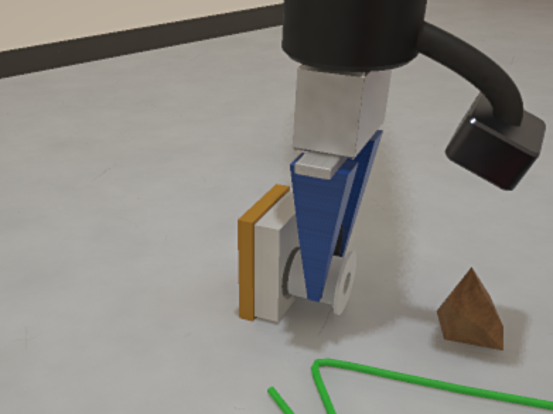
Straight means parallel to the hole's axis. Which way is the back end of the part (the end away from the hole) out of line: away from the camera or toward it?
Away from the camera
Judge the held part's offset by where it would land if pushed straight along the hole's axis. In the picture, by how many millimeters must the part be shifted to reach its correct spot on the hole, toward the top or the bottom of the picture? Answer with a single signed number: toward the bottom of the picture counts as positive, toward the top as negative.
+1.6 mm
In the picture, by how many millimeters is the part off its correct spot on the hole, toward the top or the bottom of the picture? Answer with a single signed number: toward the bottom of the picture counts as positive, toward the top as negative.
-1.6 mm
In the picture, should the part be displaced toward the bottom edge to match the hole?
Yes
